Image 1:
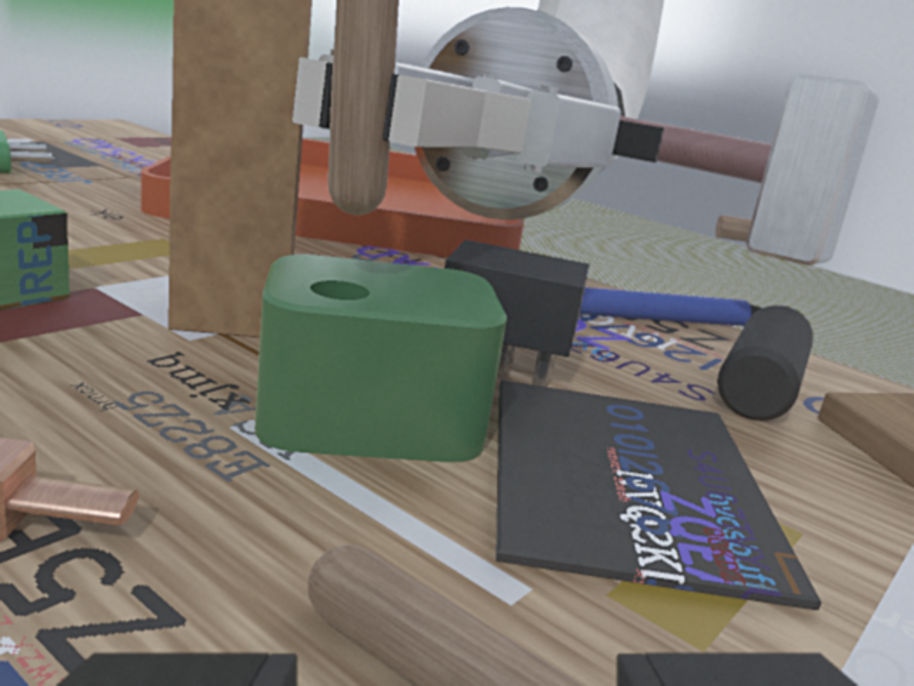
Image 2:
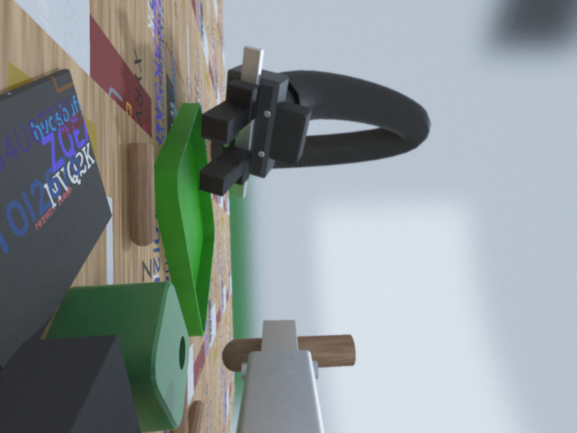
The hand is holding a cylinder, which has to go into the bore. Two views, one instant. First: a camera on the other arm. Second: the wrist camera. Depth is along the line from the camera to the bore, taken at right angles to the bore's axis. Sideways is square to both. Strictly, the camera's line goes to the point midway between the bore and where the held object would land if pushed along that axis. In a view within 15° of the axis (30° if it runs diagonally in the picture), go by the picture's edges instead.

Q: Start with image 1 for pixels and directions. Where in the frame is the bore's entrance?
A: (340, 289)
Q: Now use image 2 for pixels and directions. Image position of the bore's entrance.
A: (182, 352)
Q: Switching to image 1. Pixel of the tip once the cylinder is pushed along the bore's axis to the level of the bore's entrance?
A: (348, 285)
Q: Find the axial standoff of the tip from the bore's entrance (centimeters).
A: 1.63 cm
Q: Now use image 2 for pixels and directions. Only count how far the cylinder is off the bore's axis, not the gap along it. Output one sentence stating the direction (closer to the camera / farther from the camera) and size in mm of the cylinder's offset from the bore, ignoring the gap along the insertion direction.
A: The cylinder is 3.3 mm closer to the camera.
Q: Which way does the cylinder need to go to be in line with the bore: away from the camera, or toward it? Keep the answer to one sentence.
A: It needs to go away from the camera.
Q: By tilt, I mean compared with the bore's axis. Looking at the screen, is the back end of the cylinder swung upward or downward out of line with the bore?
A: downward
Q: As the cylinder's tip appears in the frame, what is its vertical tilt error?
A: Tip tilted up
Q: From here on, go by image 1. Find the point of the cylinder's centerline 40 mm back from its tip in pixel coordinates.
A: (367, 13)
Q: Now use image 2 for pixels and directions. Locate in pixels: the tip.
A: (222, 355)
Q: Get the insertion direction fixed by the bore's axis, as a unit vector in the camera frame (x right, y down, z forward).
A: [-0.99, 0.03, -0.11]
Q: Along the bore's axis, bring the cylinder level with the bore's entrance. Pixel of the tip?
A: (180, 359)
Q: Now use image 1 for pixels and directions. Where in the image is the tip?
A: (355, 213)
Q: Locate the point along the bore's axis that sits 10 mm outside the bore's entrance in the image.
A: (344, 245)
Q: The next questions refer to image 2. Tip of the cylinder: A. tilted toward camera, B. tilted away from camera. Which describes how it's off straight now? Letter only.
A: A
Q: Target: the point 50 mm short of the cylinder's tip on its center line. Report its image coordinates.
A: (343, 350)
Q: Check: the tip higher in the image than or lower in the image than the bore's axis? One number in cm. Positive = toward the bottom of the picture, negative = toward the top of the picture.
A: +0.24
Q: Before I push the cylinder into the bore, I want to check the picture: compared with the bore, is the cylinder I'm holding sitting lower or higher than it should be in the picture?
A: lower
